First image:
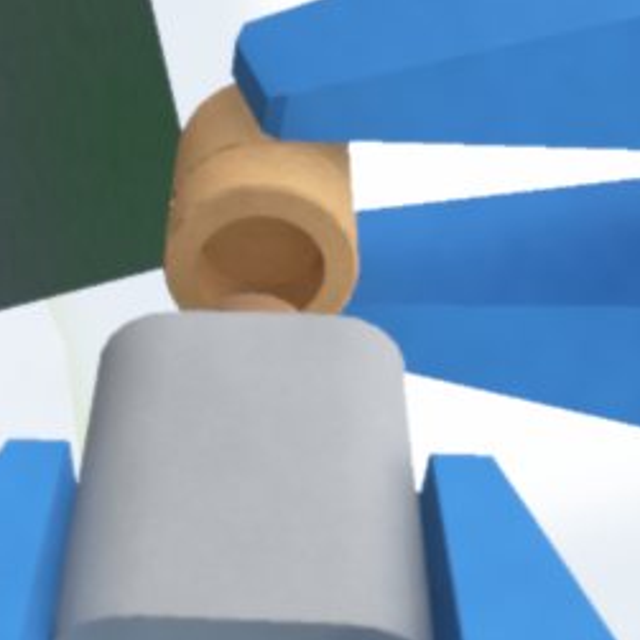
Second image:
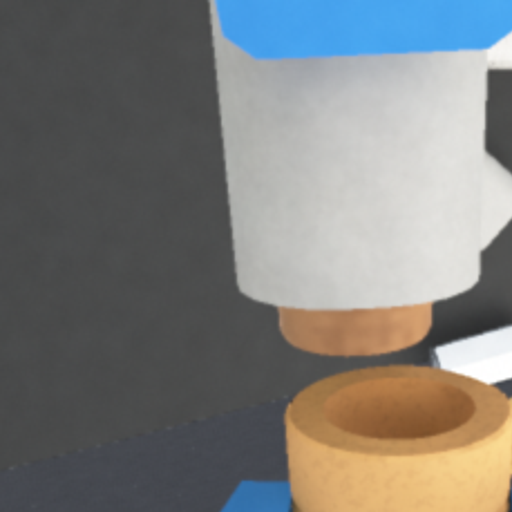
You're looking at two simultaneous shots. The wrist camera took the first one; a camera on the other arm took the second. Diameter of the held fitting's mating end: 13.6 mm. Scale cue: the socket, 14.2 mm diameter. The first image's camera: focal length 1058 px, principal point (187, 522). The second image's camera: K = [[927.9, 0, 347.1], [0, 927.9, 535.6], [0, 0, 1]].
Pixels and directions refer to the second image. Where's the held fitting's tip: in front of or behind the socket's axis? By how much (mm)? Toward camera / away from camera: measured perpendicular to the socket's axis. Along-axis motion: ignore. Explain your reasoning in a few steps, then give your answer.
The second image: leading end at (356, 330), socket at (398, 406)
The first image: leading end at (251, 342), socket at (259, 272)
Let g be the gap along the axis, d the offset away from the second image's camera, and s the offset to the right in the second image
s ≈ -3.8 mm
In the second image it looks 6.8 mm out along the axis: 0.92 g + 0.4 d + 0.01 s = 6.8
In the first image it looks -0.7 mm across the axis (right is positive): -1.0 d + 0.07 s = -0.7
Solving: g = 7.2 mm, d = 0.4 mm
Answer: 0.4 mm behind
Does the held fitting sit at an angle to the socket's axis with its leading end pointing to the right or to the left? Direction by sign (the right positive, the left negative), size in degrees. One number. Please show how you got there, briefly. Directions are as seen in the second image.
Leading end at (356, 330)
20 mm back along its center line: (348, 83)
If it were straight, that would be at (348, 83)
The difference has a component of 0.3 px to the left
At about 12.74 px/mm, that's 0.3 / 12.74 = 0.0 mm
Its tail end leans asin(0.0 / 20) = 0° that way
Answer: 0
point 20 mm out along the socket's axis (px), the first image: (255, 396)
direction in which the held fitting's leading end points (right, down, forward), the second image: [0.04, 0.85, 0.53]
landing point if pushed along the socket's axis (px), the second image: (358, 405)
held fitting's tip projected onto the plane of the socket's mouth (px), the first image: (252, 300)
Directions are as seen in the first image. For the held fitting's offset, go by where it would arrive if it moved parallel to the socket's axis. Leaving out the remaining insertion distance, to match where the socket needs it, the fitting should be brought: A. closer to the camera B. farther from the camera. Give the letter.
A
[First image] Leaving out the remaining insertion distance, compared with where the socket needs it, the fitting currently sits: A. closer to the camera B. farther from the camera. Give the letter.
B
